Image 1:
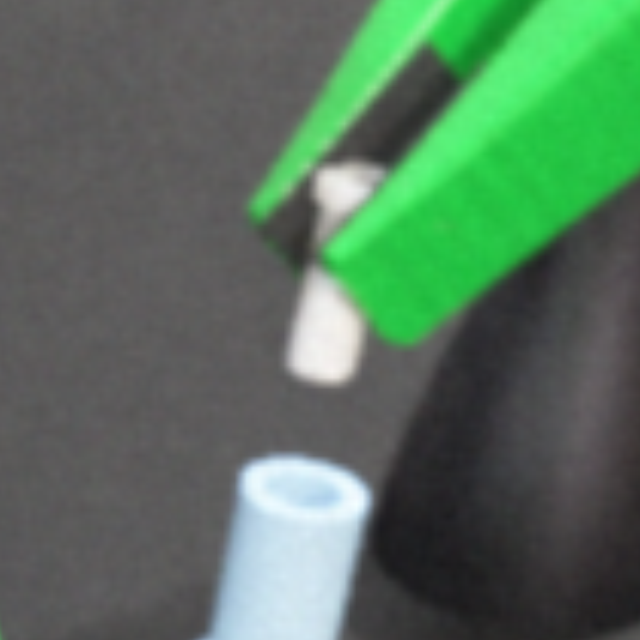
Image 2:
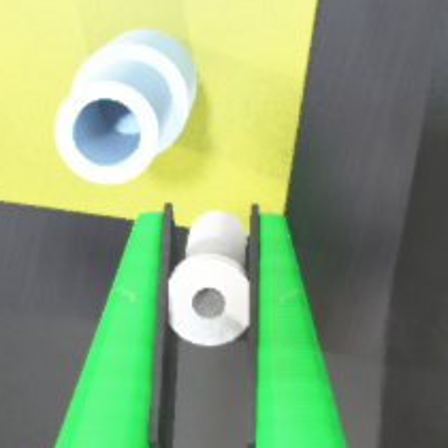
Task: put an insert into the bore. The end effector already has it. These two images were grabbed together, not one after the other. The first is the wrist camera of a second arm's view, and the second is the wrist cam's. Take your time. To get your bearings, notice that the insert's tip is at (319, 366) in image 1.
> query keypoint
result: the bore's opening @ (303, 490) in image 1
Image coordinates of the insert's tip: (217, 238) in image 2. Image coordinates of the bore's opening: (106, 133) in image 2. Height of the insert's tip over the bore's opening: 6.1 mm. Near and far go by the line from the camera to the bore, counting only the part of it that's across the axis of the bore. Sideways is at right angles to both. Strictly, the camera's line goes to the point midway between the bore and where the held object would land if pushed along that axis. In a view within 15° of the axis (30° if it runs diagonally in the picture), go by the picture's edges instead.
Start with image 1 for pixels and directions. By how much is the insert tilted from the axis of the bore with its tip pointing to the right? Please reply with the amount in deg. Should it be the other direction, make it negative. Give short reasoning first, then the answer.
Tip at (319, 366)
20 mm back along its center line: (361, 190)
If it were straight, that would be at (356, 191)
The difference has a component of 4.4 px to the right
At about 10.24 px/mm, that's 4.4 / 10.24 = 0.4 mm
Its rear end leans asin(0.4 / 20) = 1° that way, so its tip points to the left
=> -1
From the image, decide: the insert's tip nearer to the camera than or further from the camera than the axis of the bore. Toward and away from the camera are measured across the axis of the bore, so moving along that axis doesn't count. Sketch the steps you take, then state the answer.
Image 1: tip at (319, 366), bore at (303, 490)
Image 2: tip at (217, 238), bore at (106, 133)
Let g be the gap along the axis, d the offset away from image 1's camera, and s the offset to the right in image 1
s ≈ -1.0 mm
In image 1 it looks 13.4 mm out along the axis: 0.89 g + 0.46 d = 13.4
In image 2 it looks 17.4 mm across the axis (right is positive): 1.0 d - 0.1 s = 17.4
Solving: g = 6.1 mm, d = 17.3 mm
=> Further
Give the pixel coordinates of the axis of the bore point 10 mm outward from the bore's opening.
(322, 403)
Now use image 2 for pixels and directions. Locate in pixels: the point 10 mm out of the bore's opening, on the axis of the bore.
(94, 149)
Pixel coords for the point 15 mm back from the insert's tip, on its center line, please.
(211, 282)
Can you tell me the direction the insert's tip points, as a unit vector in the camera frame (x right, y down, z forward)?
[0.02, -0.30, 0.95]
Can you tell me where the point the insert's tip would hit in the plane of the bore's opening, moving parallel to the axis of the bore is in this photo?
(219, 224)
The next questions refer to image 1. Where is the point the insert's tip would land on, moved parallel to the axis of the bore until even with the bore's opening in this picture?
(309, 416)
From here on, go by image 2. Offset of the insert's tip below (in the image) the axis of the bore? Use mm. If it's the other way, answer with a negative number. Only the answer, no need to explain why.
11.2
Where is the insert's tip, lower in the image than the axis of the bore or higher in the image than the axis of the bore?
Lower
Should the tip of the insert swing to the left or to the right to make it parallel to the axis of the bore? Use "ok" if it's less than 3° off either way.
ok
